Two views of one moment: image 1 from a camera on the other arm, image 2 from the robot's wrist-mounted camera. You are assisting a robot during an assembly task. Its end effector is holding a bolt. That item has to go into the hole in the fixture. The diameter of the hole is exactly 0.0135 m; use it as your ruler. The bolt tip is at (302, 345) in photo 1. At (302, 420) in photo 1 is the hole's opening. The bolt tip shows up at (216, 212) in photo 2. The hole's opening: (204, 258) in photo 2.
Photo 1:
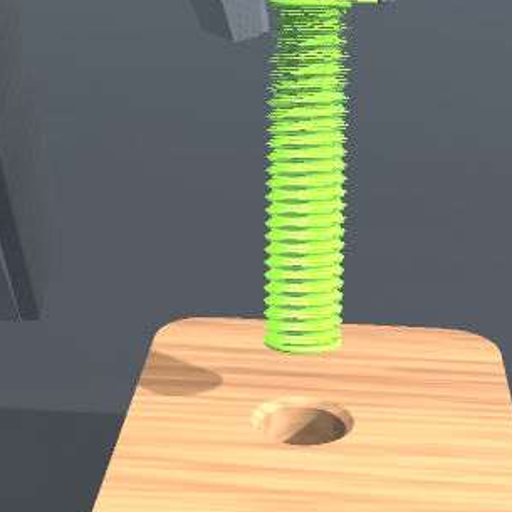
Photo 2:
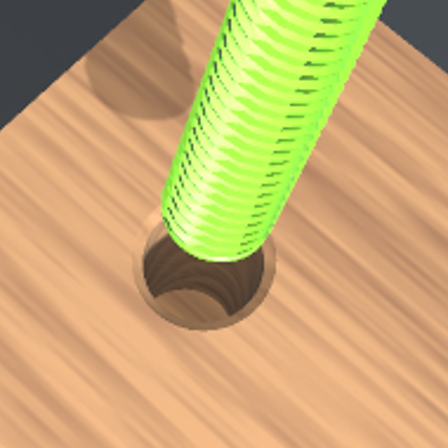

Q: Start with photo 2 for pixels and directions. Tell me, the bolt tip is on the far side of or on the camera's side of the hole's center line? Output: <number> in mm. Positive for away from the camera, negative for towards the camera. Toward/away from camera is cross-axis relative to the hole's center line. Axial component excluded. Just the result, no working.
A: 1

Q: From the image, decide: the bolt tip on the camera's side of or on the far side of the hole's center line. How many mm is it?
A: far side, 1 mm

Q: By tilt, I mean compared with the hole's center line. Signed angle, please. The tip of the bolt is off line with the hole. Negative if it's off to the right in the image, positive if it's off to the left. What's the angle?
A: 4°

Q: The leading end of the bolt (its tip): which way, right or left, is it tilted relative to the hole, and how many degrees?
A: Left, 4°

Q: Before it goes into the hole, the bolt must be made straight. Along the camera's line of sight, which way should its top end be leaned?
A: Toward the camera
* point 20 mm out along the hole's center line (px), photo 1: (307, 300)
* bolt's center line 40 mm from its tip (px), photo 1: (308, 71)
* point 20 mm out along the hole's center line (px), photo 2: (221, 194)
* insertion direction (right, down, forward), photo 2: [-0.18, 0.50, 0.85]
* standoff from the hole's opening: 12 mm
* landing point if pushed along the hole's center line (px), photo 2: (206, 250)
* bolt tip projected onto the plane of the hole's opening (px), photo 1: (299, 417)

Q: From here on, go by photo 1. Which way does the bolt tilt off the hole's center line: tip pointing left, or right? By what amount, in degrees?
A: right, 1°

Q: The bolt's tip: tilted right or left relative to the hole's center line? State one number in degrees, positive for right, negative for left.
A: 1

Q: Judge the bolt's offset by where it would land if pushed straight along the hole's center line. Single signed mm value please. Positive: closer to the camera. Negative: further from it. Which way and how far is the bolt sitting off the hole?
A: -1

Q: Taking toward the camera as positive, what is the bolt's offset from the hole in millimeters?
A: -1 mm
